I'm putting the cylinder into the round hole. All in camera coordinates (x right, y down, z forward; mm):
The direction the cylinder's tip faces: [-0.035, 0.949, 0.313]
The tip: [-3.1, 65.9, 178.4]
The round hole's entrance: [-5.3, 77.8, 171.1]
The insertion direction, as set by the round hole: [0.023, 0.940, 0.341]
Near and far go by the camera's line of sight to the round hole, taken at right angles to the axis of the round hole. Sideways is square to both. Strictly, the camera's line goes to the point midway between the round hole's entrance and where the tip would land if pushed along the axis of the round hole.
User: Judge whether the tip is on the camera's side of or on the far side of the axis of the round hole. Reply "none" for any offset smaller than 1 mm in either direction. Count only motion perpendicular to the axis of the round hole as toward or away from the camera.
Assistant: Far side

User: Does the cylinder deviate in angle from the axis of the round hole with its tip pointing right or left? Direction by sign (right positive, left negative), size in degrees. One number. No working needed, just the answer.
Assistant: -3.4

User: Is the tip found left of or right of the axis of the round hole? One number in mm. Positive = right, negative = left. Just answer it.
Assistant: 2.9

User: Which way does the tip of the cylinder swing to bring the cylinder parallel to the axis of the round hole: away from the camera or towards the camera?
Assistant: Away
